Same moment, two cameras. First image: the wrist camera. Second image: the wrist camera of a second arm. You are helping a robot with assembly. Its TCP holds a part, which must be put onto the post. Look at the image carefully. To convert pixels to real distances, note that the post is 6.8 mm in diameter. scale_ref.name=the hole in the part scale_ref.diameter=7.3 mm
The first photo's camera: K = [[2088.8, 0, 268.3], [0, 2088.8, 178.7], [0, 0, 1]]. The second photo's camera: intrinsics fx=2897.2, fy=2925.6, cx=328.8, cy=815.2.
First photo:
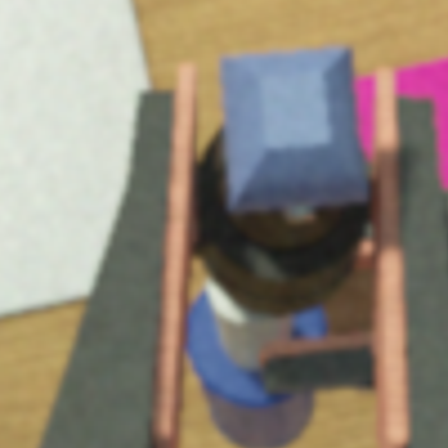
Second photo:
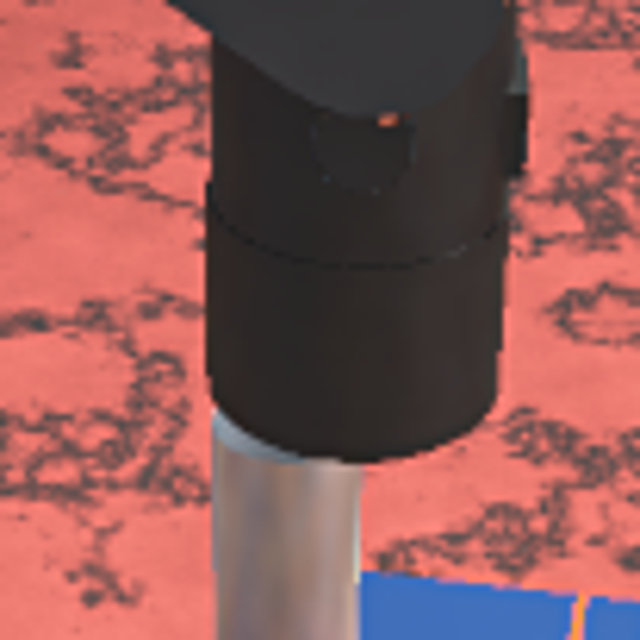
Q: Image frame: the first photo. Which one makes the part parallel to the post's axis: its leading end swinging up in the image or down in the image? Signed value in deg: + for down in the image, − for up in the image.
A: 0
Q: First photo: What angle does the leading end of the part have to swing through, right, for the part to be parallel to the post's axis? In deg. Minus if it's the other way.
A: 1
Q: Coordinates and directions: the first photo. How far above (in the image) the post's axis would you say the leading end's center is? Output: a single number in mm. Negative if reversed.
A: 3.0
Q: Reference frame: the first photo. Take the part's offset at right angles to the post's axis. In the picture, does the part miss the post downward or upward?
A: It misses upward in the picture.
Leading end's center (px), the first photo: [278, 235]
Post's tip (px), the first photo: [251, 280]
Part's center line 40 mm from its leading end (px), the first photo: [293, 123]
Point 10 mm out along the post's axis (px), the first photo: [250, 261]
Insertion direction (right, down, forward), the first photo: [0.00, 0.18, 0.98]
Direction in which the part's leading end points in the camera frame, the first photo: [-0.02, 0.19, 0.98]
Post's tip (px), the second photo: [288, 421]
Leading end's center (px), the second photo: [353, 384]
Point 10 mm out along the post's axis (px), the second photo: [291, 217]
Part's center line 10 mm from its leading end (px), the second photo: [359, 174]
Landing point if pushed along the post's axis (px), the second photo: [351, 451]
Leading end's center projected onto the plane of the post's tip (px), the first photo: [278, 241]
